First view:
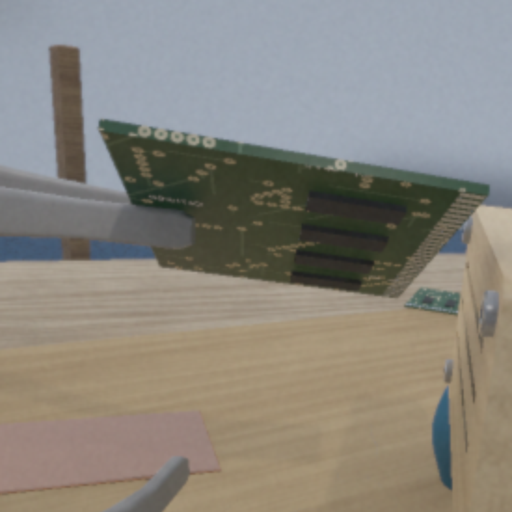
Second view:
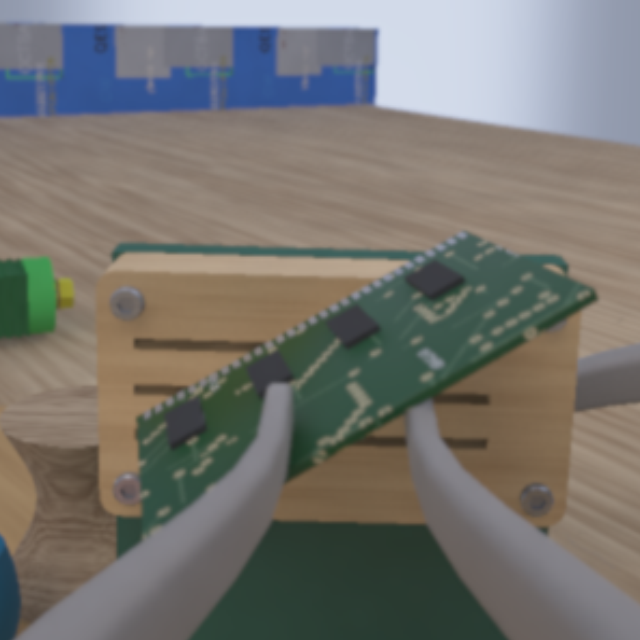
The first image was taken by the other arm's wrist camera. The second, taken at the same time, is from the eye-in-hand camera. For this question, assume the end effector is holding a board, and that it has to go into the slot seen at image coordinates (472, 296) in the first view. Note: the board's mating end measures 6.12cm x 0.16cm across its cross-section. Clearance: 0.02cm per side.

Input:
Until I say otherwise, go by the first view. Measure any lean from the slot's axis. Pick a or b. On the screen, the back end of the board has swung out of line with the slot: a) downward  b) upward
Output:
b

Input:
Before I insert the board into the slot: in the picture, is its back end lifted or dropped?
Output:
Lifted

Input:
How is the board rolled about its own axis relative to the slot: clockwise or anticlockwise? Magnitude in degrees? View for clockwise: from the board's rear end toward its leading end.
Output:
Anticlockwise, 29 deg

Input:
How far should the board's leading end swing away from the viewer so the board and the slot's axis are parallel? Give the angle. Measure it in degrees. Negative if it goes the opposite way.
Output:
-12

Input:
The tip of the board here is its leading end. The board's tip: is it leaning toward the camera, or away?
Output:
away

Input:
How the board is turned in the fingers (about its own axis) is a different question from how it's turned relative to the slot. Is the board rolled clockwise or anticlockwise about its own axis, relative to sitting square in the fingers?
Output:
Anticlockwise

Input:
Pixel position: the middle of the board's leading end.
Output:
(433, 255)

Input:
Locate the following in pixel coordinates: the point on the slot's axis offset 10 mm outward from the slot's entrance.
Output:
(419, 289)

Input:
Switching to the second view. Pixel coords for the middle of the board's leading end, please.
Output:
(305, 325)

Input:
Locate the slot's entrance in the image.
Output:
(313, 348)

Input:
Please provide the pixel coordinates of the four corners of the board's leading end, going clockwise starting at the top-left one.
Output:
(141, 413), (458, 233), (462, 241), (146, 421)

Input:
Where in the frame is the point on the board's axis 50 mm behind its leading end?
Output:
(375, 418)

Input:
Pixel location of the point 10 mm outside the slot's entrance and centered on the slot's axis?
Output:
(311, 367)

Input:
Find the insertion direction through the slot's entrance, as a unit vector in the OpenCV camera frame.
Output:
[0.00, -0.22, 0.98]

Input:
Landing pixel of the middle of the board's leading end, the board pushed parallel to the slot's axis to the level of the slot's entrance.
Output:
(306, 312)

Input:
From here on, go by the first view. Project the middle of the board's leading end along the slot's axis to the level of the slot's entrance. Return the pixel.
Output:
(477, 259)

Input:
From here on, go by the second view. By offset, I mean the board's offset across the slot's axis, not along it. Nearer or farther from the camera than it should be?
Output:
nearer

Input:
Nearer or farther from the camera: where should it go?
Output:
farther

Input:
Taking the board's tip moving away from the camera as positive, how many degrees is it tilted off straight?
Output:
5°

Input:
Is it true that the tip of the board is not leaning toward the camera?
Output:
Yes
